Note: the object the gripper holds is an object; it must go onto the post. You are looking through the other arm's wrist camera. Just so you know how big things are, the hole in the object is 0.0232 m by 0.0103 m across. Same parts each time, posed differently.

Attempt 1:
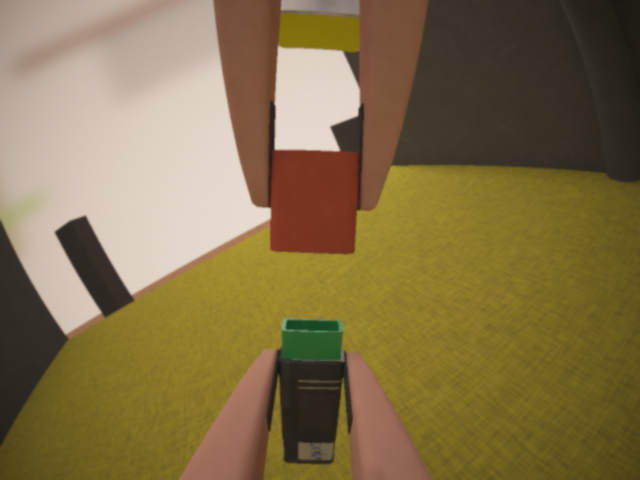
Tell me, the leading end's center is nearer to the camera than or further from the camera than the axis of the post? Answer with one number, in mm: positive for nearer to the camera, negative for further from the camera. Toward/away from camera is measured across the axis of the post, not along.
2.3

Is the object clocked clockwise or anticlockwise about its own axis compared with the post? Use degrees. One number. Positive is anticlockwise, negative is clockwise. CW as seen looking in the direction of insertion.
0

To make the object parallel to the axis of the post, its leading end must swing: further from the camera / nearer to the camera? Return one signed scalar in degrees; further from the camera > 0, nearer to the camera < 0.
6

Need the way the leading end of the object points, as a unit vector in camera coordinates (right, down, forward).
[-0.04, 0.99, 0.17]

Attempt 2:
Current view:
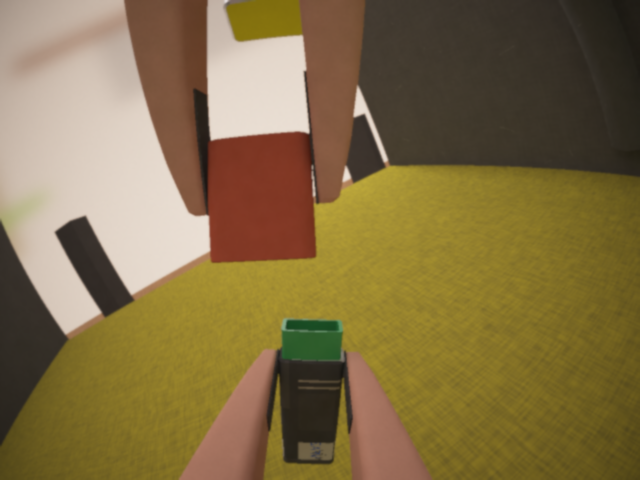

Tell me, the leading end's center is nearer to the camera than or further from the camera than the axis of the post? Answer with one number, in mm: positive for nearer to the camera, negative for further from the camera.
22.3

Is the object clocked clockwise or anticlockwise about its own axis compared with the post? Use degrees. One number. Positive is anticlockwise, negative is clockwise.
0

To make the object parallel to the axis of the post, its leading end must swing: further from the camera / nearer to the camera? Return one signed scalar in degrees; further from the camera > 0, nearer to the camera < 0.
15

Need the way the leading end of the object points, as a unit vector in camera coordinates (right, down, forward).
[0.05, 1.00, 0.00]

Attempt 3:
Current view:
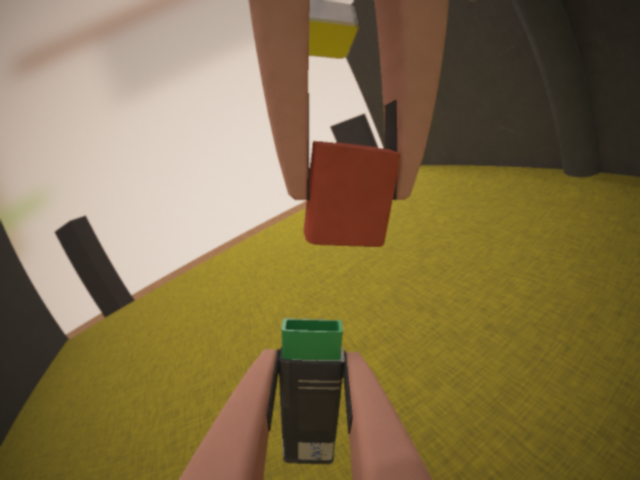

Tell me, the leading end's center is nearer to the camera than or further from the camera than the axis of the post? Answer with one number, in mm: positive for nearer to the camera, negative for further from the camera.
-3.0

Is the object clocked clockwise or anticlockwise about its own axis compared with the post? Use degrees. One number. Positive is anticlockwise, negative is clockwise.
9

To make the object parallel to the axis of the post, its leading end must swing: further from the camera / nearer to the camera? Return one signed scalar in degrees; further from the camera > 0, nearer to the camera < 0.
-8

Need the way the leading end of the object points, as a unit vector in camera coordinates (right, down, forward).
[-0.10, 0.92, 0.39]

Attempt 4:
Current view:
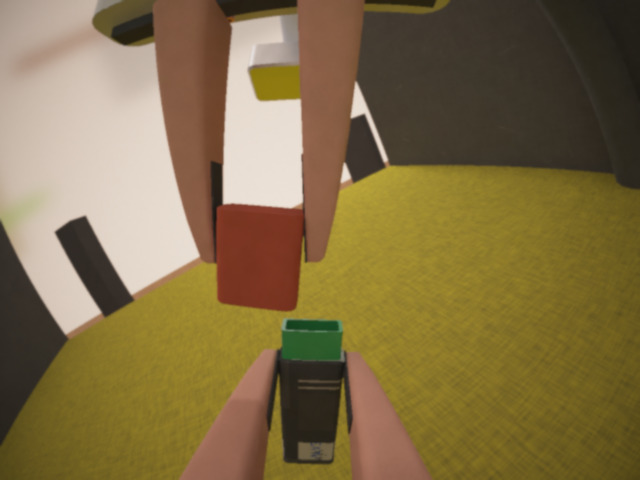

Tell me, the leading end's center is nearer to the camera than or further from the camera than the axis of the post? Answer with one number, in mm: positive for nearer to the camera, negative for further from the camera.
2.7

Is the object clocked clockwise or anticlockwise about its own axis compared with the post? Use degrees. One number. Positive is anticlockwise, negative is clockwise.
-2

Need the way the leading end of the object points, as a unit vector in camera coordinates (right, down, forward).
[-0.09, 0.96, 0.26]

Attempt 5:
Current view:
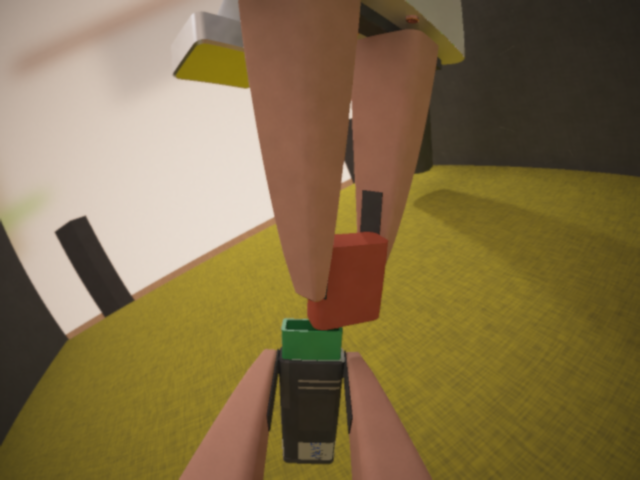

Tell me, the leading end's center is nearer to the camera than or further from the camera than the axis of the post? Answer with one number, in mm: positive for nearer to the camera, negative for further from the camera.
-6.3

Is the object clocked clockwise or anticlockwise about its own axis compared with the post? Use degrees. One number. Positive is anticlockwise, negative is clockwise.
19

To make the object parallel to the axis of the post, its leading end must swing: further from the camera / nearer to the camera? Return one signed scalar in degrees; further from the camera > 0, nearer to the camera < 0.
-3

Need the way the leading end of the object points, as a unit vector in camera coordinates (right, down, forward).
[-0.03, 0.95, 0.31]

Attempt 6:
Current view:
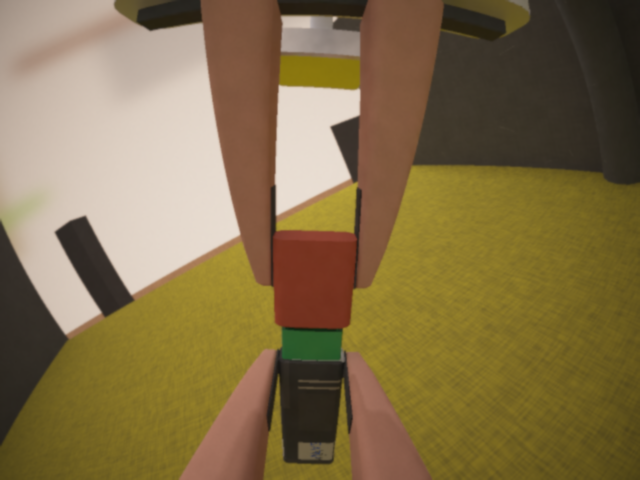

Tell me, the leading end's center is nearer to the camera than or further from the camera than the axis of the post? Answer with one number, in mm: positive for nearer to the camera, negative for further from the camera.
0.0

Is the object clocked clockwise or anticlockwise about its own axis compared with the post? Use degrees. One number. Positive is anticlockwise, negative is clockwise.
0

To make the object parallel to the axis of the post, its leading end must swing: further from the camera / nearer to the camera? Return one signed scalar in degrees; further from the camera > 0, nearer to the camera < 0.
0

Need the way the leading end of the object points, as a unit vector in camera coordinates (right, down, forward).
[-0.03, 0.96, 0.26]

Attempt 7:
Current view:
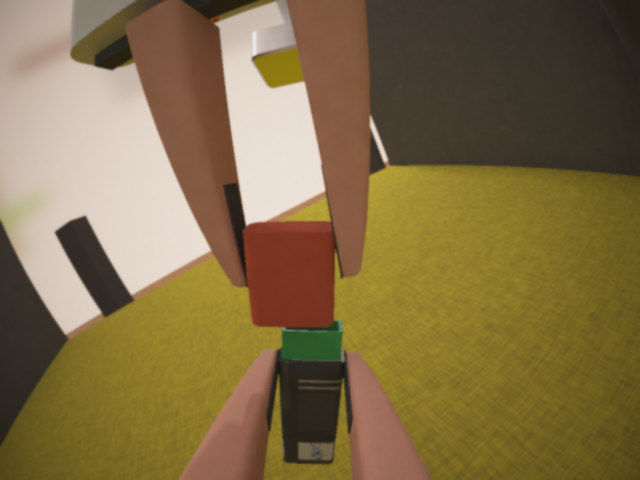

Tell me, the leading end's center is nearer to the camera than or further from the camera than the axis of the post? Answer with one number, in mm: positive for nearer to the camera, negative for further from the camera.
7.1

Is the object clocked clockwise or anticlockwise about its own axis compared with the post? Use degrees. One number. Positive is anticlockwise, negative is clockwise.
1

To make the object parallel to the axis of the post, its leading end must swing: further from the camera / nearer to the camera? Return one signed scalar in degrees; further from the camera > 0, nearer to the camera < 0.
-2

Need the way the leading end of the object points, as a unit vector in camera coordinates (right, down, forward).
[0.01, 0.95, 0.30]

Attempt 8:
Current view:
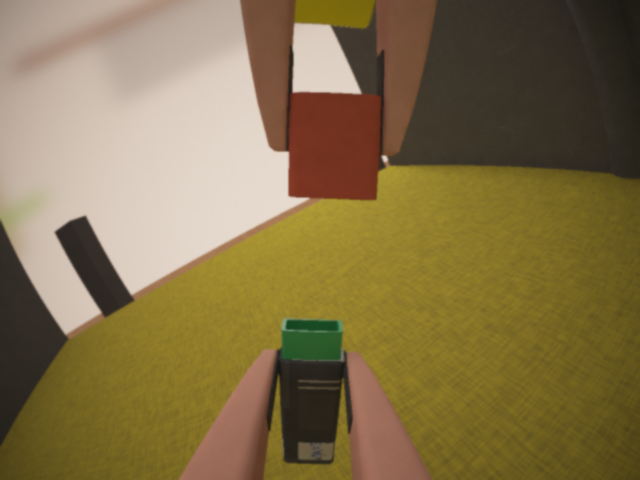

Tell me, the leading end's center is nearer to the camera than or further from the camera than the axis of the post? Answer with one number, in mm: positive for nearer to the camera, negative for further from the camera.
2.9

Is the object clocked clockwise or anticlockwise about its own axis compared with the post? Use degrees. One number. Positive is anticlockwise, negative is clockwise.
-2

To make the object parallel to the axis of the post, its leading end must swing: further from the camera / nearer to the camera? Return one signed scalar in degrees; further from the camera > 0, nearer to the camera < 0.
0

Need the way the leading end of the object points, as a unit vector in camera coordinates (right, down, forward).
[-0.03, 0.96, 0.26]
